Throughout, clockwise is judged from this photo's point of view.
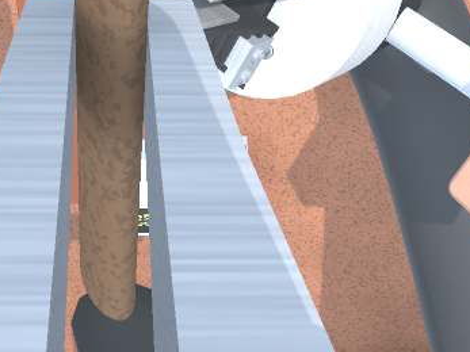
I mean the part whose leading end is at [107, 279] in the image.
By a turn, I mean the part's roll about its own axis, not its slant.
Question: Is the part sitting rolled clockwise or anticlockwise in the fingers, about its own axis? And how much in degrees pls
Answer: anticlockwise, 17°
